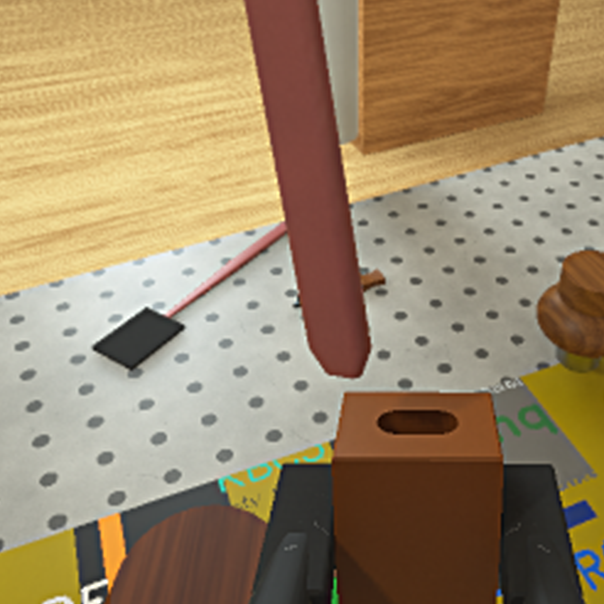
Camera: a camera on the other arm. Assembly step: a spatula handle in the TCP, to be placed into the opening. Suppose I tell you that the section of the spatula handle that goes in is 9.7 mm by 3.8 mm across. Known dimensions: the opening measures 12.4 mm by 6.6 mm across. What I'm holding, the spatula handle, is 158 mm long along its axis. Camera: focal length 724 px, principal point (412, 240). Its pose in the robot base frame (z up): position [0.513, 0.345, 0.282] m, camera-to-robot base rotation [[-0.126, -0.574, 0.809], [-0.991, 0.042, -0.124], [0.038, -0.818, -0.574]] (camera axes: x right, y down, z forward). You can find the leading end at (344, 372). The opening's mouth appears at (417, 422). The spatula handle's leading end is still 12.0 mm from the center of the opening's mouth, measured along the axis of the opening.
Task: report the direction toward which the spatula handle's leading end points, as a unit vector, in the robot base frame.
[-0.30, -0.12, -0.95]
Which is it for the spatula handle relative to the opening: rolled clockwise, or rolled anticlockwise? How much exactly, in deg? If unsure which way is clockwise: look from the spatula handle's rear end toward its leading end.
Clockwise, 28.1°
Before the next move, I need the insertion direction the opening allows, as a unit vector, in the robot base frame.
[-0.29, 0.00, -0.96]
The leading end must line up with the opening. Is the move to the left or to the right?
Right
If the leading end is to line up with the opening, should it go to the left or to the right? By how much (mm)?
Right, 10.5 mm
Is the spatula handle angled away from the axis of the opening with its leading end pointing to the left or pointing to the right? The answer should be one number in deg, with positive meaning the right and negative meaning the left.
7.0
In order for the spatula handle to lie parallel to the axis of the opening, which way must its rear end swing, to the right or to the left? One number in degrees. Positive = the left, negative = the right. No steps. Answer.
-7.0
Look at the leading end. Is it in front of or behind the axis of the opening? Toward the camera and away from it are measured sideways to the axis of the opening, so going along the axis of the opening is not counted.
In front
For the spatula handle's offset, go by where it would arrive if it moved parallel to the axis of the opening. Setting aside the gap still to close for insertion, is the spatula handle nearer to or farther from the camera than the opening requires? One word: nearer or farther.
nearer
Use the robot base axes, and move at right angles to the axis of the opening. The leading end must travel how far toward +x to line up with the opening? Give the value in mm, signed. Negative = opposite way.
5.0
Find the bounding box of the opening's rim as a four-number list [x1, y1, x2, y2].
[377, 410, 458, 434]
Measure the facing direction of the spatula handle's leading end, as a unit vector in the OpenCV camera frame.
[0.12, 0.94, 0.32]
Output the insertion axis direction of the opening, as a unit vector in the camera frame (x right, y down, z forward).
[0.00, 0.95, 0.32]
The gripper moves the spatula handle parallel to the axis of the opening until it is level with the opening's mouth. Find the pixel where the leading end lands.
(346, 447)
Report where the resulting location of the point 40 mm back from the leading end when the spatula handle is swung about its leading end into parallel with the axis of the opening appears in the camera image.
(334, 77)
